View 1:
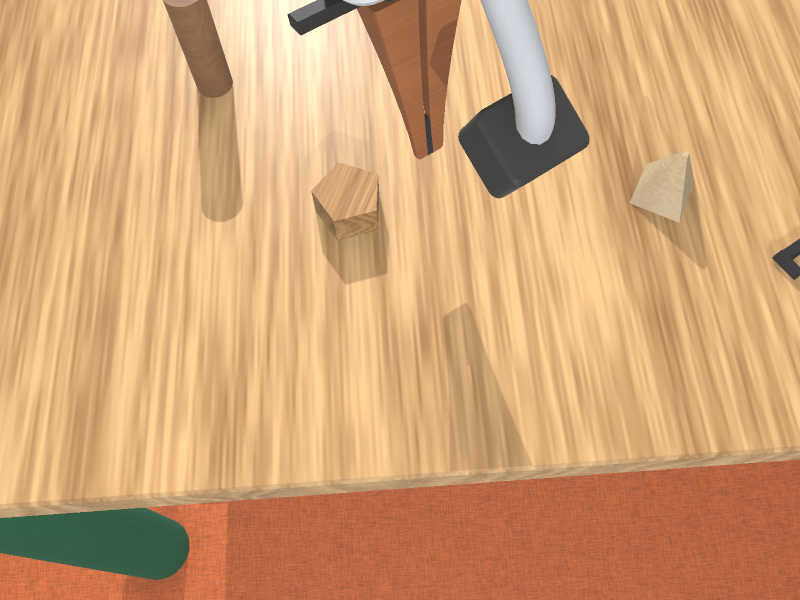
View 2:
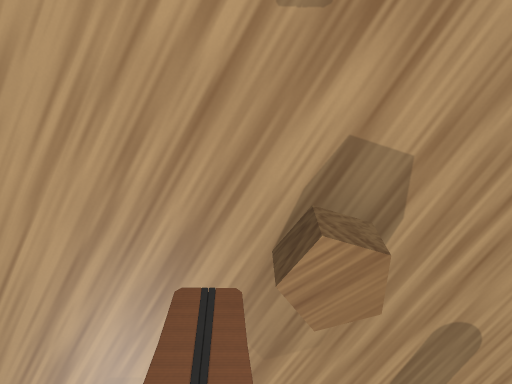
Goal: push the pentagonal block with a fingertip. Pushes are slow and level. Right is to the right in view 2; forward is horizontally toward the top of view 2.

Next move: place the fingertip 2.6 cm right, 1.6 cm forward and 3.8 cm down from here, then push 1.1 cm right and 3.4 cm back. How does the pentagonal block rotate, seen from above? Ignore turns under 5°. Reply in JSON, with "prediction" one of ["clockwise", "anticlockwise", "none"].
{"prediction": "none"}
